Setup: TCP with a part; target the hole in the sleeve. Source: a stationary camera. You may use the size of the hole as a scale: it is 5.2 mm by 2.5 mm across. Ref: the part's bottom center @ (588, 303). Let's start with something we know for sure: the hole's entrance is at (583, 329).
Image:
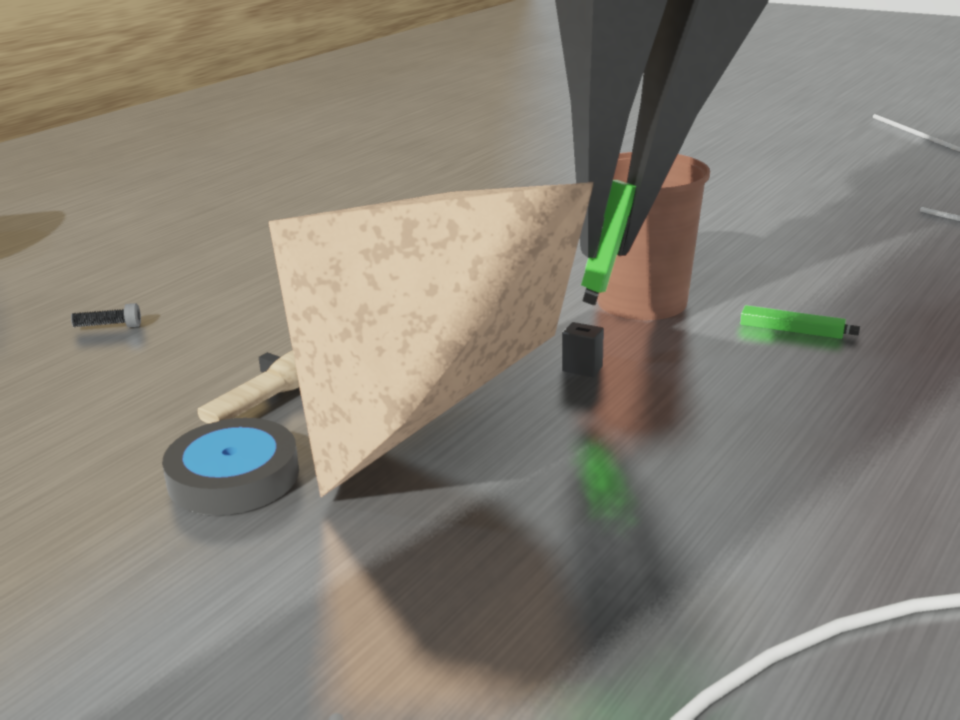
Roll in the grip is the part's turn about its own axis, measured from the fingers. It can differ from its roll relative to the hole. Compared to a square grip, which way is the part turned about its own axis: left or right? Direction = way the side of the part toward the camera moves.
right
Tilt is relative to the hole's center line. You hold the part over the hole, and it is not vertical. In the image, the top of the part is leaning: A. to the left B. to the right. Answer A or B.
B
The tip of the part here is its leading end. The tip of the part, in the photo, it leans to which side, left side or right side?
left
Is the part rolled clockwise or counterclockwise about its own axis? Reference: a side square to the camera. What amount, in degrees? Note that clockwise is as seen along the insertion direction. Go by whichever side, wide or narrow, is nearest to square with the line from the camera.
Hard to tell from this view: probably between 46.0° clockwise and 12.0° clockwise. A closer look or another angle would help.
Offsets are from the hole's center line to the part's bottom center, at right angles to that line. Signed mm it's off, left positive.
-1.8 mm
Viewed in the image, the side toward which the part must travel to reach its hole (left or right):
Left
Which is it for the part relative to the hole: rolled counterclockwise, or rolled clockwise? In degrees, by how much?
Unclear from this view: somewhere between 35.0° clockwise and 1.0° clockwise. A closer look or another angle would help.
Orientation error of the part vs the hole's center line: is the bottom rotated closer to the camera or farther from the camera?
closer
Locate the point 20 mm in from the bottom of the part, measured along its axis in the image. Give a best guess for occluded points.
(605, 248)
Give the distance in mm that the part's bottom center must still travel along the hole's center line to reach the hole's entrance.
10.2 mm
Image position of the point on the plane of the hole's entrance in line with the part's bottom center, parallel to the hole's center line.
(588, 329)
